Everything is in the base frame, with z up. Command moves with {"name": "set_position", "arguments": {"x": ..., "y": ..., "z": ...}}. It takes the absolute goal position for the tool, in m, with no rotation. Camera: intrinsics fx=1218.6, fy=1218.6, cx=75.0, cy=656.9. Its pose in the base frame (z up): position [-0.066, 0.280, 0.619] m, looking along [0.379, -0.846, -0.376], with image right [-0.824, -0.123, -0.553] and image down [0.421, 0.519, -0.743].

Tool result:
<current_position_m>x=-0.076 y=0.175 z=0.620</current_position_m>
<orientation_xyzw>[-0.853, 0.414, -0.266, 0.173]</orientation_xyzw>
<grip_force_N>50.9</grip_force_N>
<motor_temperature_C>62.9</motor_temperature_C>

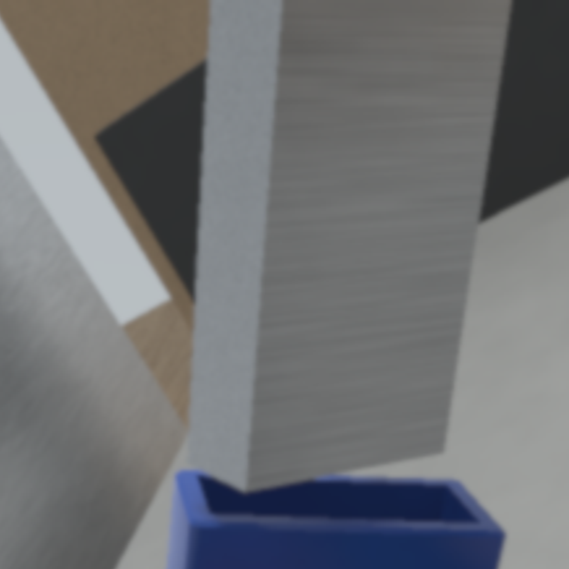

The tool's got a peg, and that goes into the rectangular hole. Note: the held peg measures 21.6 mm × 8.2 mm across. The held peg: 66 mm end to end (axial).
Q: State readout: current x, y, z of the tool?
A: x=-0.076 y=0.175 z=0.620

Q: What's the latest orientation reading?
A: [-0.853, 0.414, -0.266, 0.173]
